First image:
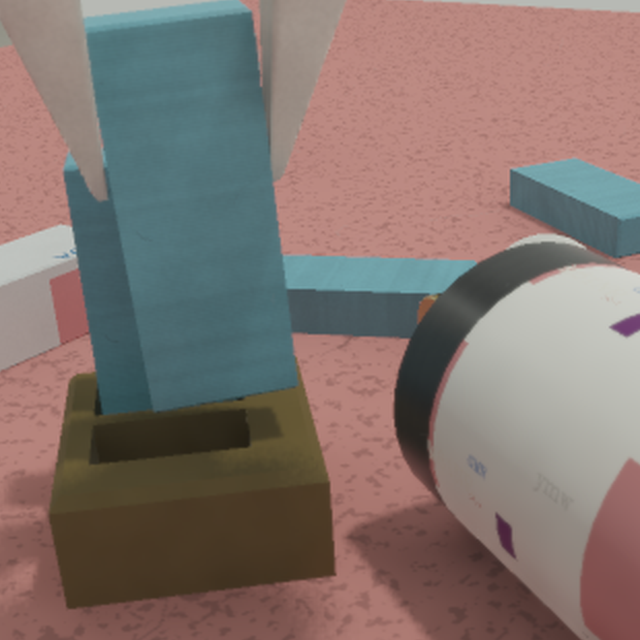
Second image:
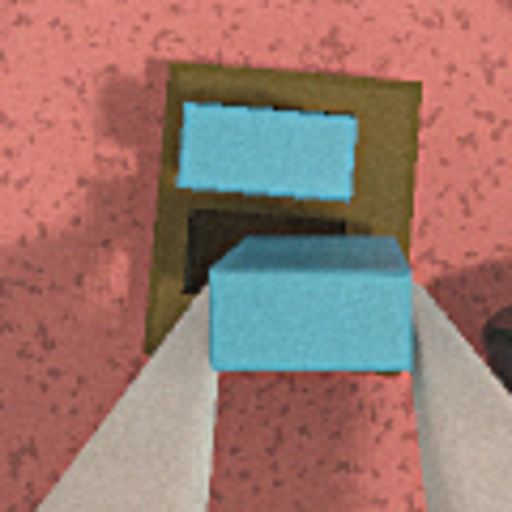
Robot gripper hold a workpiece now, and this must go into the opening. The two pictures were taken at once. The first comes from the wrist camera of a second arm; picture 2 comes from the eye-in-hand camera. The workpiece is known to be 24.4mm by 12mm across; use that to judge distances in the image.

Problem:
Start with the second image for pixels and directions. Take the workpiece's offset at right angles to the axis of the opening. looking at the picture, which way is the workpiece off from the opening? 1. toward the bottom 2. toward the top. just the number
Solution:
1
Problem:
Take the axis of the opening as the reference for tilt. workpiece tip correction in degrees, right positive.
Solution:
-2
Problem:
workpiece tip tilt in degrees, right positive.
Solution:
2
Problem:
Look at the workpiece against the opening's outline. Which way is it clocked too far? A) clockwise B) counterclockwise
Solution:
B
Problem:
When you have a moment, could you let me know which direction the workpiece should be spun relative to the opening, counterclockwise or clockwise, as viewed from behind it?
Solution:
Clockwise
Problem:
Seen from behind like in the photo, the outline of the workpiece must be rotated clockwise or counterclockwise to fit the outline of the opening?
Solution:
clockwise
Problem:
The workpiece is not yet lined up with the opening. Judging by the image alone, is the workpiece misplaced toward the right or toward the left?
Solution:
Toward the right
